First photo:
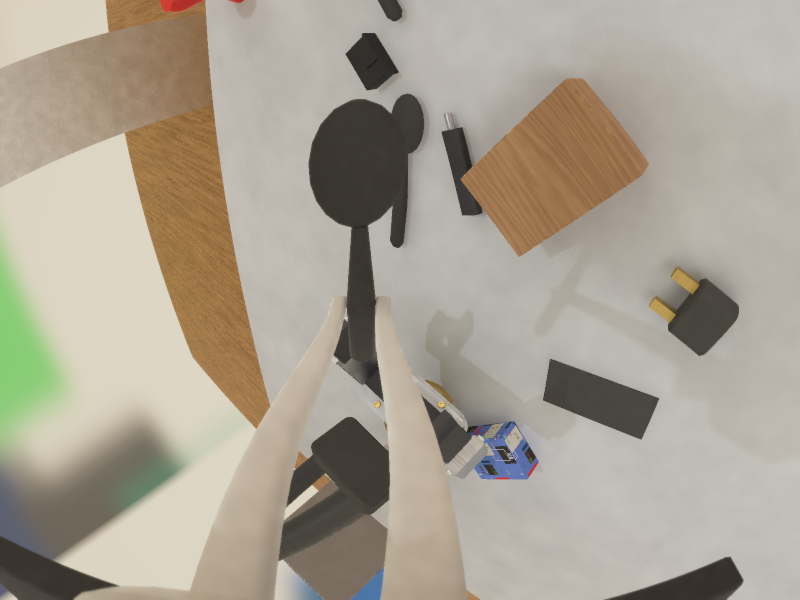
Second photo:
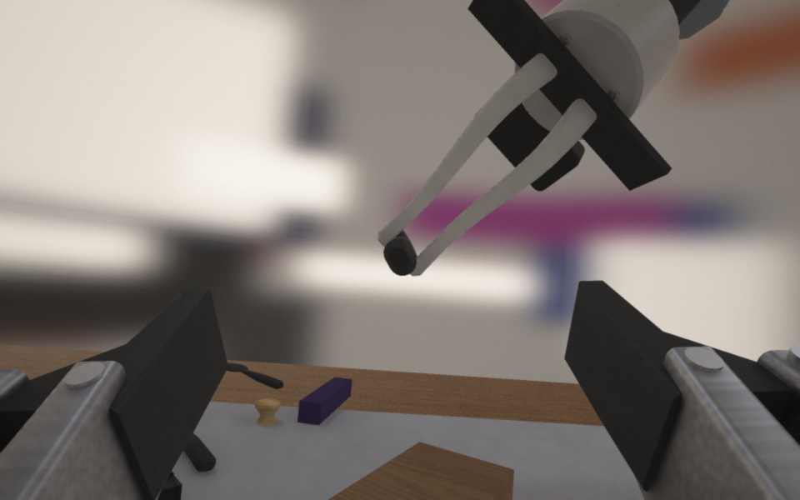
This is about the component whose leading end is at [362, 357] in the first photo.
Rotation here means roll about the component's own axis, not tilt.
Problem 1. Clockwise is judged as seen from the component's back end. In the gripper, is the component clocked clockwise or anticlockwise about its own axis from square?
anticlockwise

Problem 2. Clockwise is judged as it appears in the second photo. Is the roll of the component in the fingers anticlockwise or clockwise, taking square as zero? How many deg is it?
clockwise, 14°

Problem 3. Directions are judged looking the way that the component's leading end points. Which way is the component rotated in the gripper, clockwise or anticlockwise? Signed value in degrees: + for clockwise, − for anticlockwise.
-14

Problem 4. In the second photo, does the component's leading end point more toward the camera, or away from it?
toward

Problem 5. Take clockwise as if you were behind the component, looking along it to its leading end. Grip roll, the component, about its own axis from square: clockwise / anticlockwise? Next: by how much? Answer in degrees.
anticlockwise, 14°
